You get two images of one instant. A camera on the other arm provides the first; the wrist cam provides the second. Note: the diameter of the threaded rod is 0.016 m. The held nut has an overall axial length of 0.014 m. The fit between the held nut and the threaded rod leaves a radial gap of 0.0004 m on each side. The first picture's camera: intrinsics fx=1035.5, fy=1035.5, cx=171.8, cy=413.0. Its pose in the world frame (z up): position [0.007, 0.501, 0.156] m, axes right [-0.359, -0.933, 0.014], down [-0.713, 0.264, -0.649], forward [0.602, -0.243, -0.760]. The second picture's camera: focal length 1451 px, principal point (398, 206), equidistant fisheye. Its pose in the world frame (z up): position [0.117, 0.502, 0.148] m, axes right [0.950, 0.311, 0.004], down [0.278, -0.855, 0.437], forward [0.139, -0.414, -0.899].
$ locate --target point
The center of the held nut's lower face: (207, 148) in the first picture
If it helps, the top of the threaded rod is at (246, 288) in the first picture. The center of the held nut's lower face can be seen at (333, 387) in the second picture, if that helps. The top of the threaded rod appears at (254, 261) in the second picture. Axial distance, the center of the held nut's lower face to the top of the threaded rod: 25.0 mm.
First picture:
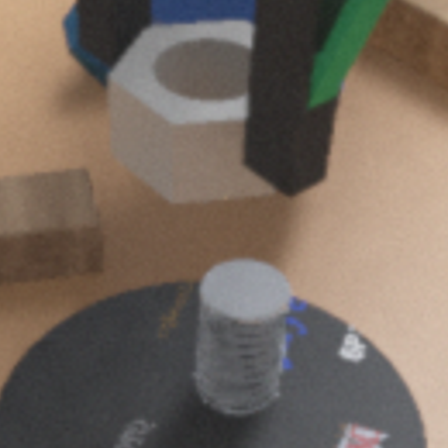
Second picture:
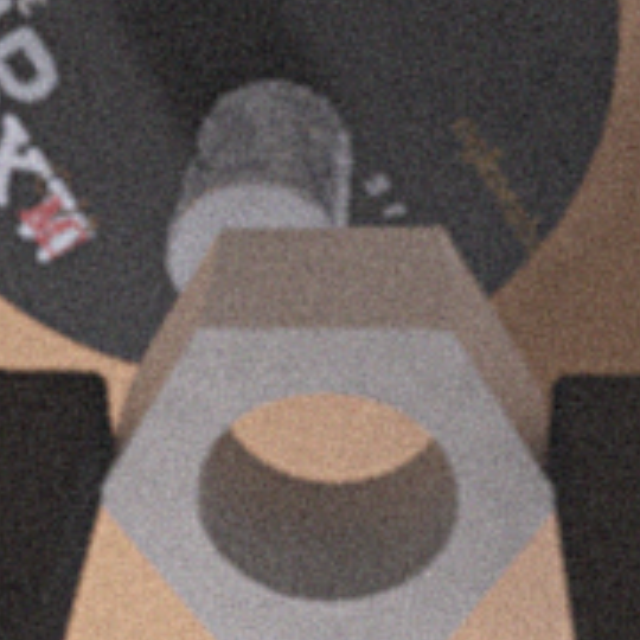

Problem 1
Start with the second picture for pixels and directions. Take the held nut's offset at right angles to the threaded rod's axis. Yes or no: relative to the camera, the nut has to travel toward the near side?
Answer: No
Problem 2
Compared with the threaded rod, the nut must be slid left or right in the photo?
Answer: Left
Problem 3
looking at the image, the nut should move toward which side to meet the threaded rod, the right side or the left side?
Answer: the left side
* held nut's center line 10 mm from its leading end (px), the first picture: (209, 91)
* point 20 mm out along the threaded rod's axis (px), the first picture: (254, 192)
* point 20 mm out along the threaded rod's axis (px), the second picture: (232, 386)
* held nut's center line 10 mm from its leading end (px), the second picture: (329, 470)
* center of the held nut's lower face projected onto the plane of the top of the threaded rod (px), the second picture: (343, 228)
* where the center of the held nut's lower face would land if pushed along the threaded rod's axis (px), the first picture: (201, 271)
